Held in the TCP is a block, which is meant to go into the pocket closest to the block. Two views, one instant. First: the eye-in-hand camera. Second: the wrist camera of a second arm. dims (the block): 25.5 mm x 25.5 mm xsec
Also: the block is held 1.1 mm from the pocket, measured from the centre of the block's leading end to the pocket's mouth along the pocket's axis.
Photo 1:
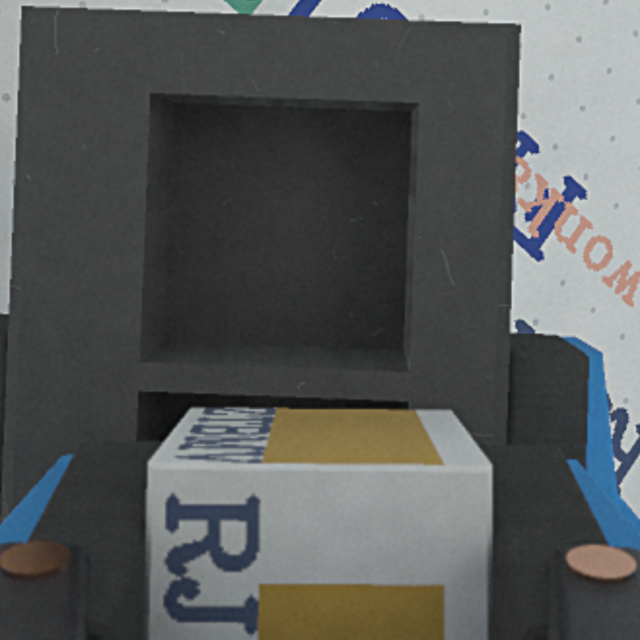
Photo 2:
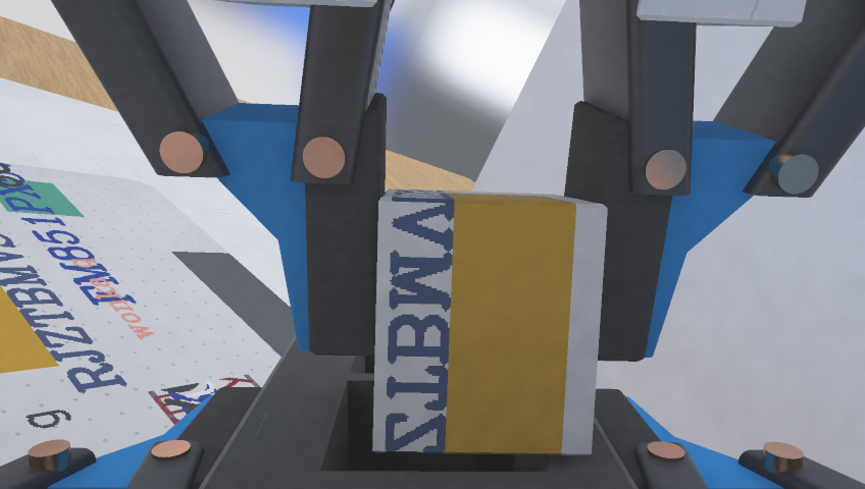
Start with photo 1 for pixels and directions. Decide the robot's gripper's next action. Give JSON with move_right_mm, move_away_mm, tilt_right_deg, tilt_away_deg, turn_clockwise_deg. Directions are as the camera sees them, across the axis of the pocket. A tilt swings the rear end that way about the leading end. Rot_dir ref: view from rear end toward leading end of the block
{"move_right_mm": -5.1, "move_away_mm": 0.4, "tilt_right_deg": -1, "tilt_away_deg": 3, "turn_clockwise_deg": 1}

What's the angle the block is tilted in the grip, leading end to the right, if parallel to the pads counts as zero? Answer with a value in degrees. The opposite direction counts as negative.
0
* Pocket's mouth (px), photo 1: (268, 531)
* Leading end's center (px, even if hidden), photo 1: (319, 539)
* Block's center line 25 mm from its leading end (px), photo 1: (318, 621)
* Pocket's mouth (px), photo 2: (433, 419)
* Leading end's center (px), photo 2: (471, 412)
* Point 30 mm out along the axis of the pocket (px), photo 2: (436, 200)
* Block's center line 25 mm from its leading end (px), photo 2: (479, 230)
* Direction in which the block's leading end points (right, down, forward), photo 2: [-0.03, 0.99, 0.11]
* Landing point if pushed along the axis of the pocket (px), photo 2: (471, 420)
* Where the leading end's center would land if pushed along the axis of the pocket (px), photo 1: (319, 536)

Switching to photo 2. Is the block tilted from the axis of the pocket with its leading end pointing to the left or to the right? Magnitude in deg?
Left, 1 deg
